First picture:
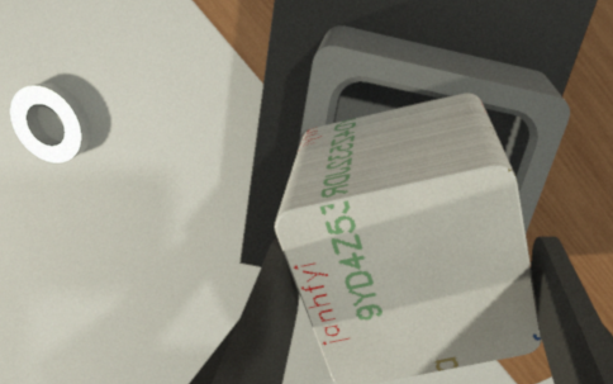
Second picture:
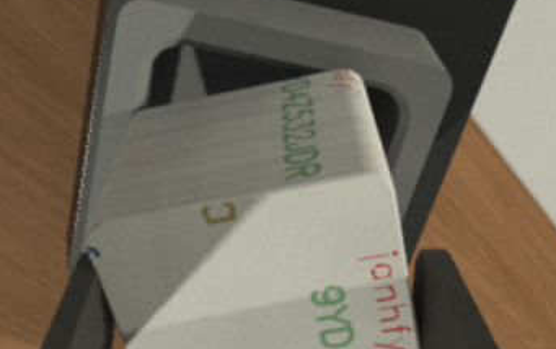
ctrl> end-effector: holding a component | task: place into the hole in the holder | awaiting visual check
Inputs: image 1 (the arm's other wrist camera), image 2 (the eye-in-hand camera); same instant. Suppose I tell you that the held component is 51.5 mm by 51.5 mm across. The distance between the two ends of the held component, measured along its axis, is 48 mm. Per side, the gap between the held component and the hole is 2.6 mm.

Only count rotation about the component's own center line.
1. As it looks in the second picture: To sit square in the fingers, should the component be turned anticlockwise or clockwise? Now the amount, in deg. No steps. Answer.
12.3 deg clockwise

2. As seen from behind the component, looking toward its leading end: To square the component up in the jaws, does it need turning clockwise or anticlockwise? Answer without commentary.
clockwise

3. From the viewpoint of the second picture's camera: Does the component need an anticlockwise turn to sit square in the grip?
no

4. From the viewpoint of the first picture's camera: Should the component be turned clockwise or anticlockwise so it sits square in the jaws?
clockwise
